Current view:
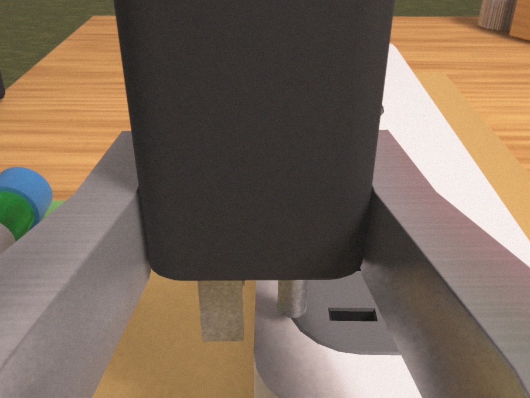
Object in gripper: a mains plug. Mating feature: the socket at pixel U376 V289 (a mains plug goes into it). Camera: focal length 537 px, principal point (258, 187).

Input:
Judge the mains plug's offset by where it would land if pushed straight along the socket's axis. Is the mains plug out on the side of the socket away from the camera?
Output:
No
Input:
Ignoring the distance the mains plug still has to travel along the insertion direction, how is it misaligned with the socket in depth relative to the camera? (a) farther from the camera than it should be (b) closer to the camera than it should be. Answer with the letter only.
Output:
b
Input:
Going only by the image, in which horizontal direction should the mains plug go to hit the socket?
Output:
Rightward
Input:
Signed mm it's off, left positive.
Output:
20.1 mm
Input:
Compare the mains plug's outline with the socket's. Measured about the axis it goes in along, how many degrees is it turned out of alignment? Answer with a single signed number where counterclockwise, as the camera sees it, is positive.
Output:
+2 degrees
